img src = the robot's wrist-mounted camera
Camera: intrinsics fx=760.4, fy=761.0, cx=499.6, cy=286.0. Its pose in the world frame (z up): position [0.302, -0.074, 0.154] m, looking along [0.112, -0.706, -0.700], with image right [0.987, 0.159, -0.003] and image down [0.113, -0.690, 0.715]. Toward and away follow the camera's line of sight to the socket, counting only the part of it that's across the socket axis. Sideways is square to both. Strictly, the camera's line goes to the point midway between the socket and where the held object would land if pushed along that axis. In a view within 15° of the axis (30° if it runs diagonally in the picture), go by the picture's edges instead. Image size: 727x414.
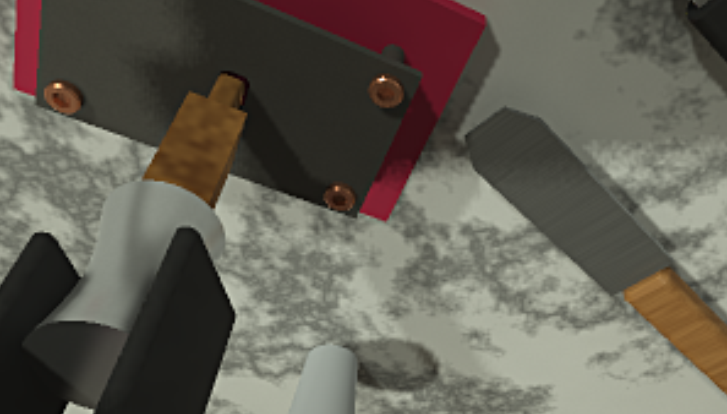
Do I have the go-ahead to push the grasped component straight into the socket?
Yes. It's lined up and straight, so slide it straight in.
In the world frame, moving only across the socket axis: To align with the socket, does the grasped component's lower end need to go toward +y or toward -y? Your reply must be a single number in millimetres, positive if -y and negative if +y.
0.1
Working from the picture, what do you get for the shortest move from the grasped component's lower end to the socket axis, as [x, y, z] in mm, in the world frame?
[0.3, -0.1, 0.0]
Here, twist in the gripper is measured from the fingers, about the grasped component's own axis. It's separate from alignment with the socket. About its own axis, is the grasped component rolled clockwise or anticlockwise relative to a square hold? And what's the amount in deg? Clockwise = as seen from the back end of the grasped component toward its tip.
29 degrees clockwise
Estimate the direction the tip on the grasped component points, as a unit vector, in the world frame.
[0.00, 0.00, -1.00]
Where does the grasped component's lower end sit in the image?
[229, 93]
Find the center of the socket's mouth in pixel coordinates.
[231, 91]
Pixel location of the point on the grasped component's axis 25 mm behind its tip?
[193, 168]
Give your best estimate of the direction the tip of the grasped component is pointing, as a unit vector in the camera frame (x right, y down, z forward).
[0.00, -0.71, 0.70]
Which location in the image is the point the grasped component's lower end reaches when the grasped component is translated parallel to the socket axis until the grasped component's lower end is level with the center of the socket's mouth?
[230, 90]
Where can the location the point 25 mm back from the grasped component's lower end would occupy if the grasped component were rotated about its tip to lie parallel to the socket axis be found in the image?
[194, 168]
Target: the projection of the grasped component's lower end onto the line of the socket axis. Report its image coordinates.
[230, 94]
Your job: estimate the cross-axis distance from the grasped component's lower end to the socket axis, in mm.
0.3
